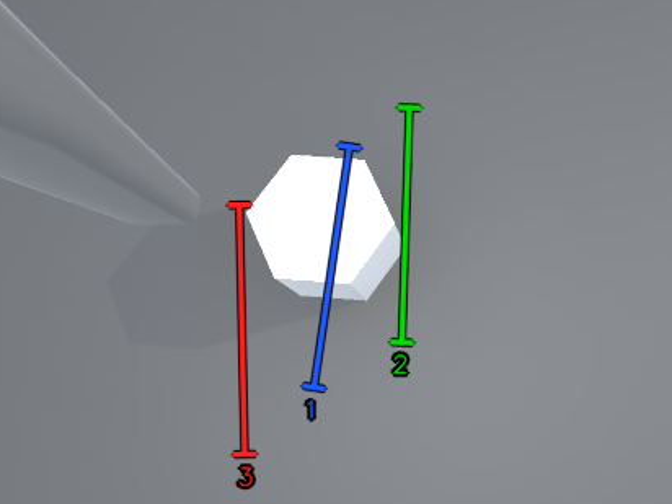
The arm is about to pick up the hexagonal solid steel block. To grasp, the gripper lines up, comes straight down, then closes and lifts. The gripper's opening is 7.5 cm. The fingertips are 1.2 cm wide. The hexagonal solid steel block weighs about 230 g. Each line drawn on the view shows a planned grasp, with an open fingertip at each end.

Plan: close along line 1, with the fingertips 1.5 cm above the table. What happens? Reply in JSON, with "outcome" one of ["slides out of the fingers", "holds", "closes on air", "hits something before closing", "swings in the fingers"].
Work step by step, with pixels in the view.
Open fingertips: [313, 387] and [349, 146]
Way in: clear.
The fingers overlap it by 0.9 cm from their tips.
Width at the pads: 3.7 cm
Once gripped, the pads press on it head-on.
Weight: about 230 g
Center of mass: [330, 231], 0.3 cm horizontally from the middle of where it's gripped
The pads can hold that.
Answer: {"outcome": "holds"}
